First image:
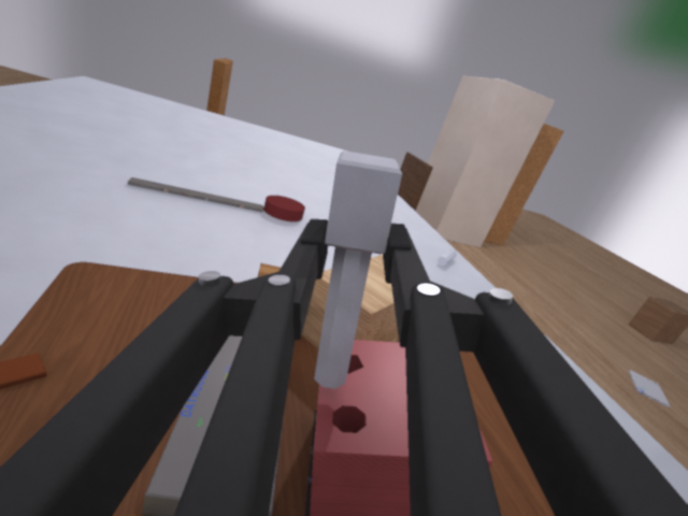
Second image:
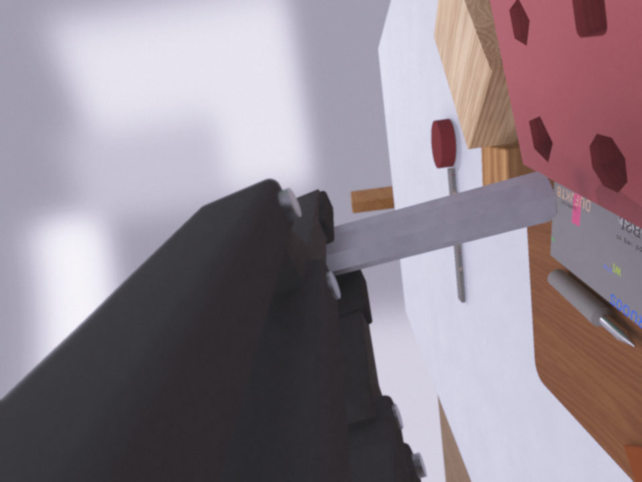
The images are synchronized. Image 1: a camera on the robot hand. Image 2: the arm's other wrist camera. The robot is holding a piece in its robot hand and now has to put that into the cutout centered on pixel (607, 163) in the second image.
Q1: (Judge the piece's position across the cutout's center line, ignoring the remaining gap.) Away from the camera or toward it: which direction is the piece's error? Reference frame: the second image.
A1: Away from the camera.

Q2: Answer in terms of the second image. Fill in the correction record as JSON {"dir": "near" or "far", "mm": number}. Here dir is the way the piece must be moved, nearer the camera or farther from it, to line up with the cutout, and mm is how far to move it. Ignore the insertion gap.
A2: {"dir": "near", "mm": 13.7}

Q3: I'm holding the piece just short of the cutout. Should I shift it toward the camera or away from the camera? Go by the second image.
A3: I should shift it toward the camera.

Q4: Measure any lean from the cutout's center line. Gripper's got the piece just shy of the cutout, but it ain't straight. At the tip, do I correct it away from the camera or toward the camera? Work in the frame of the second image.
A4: Toward

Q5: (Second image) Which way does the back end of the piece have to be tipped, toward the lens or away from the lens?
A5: Away from the lens

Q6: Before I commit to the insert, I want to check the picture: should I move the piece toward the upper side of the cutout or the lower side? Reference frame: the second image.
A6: Move it toward the upper side in the picture.

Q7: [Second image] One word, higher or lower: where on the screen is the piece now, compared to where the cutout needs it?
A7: lower

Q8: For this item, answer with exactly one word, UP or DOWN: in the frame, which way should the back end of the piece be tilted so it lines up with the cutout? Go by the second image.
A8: DOWN

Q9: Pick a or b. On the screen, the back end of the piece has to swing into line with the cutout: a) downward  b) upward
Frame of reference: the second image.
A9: a
